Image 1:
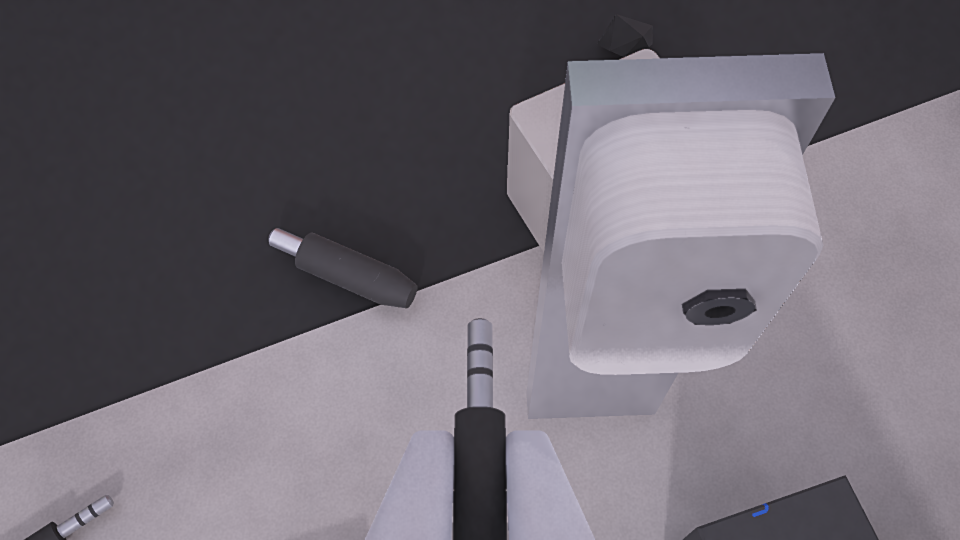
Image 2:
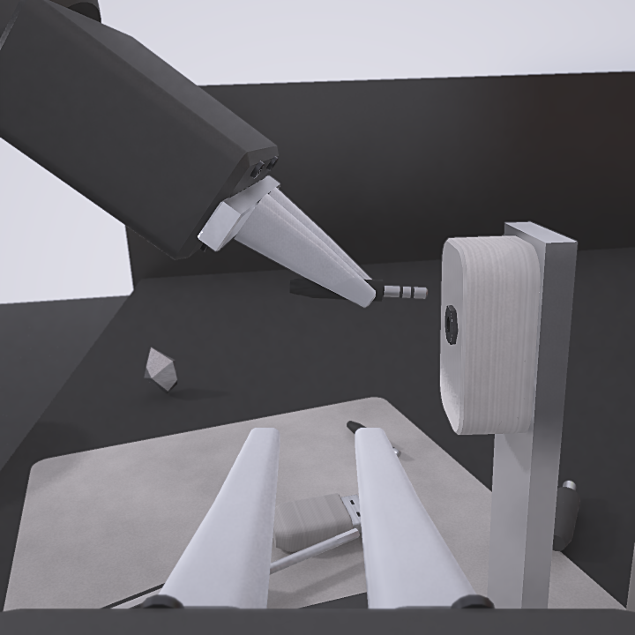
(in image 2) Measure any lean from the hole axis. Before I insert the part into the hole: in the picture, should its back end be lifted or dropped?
Dropped
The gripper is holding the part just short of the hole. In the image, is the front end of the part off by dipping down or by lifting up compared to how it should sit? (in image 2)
down
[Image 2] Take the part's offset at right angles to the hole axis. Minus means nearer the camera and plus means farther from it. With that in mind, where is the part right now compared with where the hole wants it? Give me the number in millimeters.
+32.5 mm
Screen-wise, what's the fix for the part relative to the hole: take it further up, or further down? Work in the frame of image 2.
Take it further down on the screen.
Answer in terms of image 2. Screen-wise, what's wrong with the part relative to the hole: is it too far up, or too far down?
It's too far up on the screen.
